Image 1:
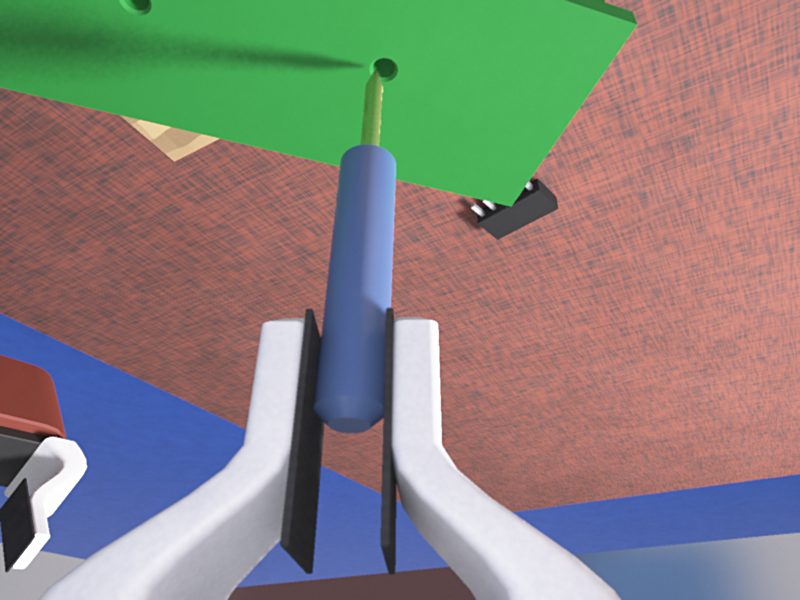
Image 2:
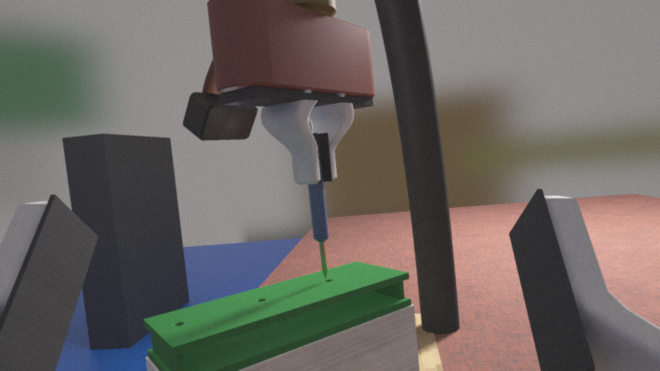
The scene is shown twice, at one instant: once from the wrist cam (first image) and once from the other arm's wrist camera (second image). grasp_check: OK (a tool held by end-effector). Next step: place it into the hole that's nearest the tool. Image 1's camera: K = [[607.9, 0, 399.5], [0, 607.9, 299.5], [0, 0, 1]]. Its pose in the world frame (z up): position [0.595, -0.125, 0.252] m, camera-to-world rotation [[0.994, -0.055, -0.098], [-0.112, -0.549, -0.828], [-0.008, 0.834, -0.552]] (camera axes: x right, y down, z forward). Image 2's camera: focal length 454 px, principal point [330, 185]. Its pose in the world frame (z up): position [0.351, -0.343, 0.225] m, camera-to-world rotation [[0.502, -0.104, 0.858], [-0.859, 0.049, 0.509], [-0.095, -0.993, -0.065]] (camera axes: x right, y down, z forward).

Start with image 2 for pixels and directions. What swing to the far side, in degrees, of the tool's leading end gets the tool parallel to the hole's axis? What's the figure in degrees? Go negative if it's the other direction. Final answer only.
-1

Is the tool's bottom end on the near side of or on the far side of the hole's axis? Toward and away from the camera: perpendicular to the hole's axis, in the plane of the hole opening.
Near side

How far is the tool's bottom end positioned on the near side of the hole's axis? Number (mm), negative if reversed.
0.9
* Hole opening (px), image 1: [383, 69]
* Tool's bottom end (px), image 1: [375, 71]
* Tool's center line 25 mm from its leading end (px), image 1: [368, 163]
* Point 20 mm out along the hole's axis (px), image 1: [381, 140]
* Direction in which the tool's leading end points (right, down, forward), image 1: [0.02, -0.83, 0.55]
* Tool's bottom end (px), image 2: [325, 279]
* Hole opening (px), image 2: [328, 280]
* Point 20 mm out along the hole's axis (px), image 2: [325, 248]
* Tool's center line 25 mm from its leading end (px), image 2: [321, 238]
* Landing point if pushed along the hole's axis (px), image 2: [325, 281]
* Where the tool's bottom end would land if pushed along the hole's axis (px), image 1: [375, 67]
